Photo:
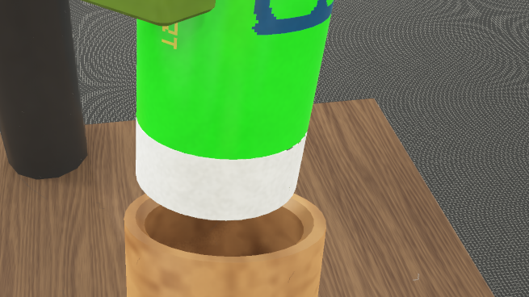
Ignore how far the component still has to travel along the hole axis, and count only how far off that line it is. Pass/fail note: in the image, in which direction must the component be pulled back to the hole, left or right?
Right

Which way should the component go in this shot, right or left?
It should go right.

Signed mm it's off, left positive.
1.6 mm

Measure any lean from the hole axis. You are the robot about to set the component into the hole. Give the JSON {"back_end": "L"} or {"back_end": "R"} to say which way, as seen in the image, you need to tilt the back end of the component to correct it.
{"back_end": "L"}

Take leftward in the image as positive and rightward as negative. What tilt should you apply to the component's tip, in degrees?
-3°

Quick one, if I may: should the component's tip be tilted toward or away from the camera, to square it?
Toward

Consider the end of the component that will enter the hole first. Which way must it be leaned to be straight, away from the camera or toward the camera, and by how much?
Toward the camera, 12°

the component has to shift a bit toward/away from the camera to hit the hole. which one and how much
away, 4.1 mm

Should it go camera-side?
No.
